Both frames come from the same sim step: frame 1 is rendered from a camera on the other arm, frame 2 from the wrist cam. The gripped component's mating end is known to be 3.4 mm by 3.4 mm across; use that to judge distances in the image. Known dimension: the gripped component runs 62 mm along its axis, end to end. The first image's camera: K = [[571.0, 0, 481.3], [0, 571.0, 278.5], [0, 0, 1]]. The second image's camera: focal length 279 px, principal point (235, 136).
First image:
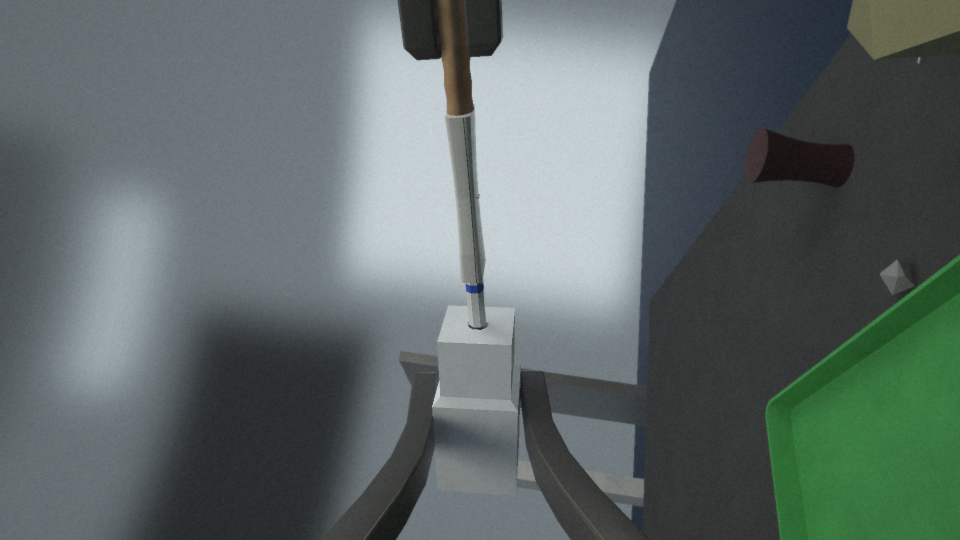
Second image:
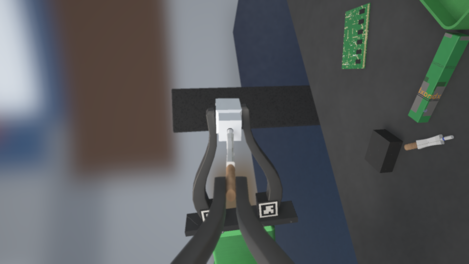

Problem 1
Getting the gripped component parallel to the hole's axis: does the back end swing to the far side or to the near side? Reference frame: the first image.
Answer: far side
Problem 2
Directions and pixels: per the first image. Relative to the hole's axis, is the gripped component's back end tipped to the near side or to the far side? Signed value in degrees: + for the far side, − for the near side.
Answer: -2
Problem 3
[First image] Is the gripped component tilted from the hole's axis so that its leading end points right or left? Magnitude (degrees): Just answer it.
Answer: 3° right
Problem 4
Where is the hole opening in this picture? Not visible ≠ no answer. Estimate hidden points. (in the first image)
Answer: (478, 324)
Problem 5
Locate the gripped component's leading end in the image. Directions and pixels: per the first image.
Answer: (477, 323)
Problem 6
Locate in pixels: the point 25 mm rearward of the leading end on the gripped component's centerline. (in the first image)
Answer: (468, 208)
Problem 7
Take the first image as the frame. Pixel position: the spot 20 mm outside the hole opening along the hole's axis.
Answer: (476, 233)
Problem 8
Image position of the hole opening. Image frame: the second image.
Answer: (230, 130)
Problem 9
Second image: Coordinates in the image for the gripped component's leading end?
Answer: (230, 131)
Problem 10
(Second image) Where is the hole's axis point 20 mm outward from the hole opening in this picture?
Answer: (232, 145)
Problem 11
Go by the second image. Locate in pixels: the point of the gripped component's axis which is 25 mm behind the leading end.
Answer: (230, 151)
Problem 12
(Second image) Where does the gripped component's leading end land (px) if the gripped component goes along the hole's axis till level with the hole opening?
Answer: (230, 131)
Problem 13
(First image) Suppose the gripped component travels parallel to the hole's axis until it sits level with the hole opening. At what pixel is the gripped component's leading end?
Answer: (477, 324)
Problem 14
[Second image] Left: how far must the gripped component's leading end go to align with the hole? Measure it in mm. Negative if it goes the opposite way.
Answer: 0.0
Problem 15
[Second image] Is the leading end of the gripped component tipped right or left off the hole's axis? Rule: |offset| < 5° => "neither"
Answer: neither
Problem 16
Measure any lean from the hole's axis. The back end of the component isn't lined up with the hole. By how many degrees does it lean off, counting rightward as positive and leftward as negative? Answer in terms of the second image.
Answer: -3°
